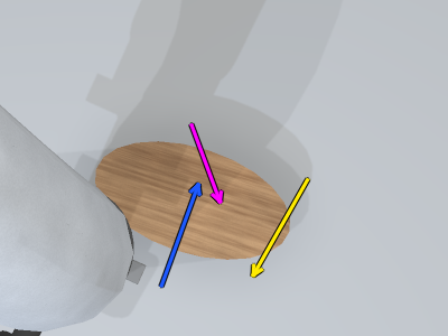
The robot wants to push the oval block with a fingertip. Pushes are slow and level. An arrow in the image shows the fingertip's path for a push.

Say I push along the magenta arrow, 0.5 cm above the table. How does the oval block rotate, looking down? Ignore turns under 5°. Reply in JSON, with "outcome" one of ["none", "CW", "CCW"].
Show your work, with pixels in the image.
The push goes from (191, 124) to (220, 201).
In the image, it goes mostly down.
The center of mass is at (191, 200).
The push's line passes right of the center of mass.
Pushing down, right of the center of mass, turns it clockwise.
Answer: {"outcome": "CW"}
